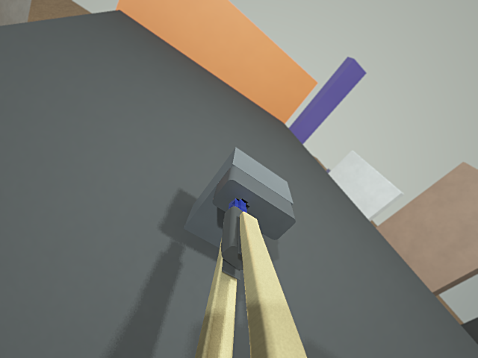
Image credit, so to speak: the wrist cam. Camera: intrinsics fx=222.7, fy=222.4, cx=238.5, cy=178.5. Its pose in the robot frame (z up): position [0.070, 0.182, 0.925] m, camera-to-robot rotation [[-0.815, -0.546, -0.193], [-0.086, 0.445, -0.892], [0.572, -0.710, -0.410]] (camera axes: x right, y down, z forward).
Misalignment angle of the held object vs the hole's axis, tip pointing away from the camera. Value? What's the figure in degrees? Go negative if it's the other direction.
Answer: 5
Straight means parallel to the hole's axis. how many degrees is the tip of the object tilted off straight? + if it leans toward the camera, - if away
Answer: -5°
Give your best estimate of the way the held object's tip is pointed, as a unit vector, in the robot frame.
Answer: [0.04, -0.99, -0.09]
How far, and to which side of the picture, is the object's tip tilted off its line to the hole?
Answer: 3° to the left
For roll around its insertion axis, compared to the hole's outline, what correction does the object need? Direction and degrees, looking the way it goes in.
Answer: Counterclockwise 9°
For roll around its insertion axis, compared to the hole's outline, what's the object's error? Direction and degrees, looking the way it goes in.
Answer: Clockwise 9°
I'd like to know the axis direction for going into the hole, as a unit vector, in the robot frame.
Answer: [0.04, -1.00, 0.00]
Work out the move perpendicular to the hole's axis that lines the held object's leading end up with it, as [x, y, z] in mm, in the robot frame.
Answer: [-2.4, -0.1, 0.0]
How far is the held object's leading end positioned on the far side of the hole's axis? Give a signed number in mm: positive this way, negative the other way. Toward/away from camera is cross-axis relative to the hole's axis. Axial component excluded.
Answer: -1
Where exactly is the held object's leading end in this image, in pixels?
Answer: (237, 205)
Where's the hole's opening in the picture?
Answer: (240, 205)
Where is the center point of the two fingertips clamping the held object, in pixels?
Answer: (238, 229)
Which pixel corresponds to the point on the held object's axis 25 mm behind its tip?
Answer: (237, 225)
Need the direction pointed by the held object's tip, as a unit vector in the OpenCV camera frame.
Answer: [0.00, -0.40, 0.92]
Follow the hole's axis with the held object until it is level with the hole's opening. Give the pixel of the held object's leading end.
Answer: (238, 203)
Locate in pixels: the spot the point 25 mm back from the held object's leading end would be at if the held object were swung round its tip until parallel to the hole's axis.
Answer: (235, 228)
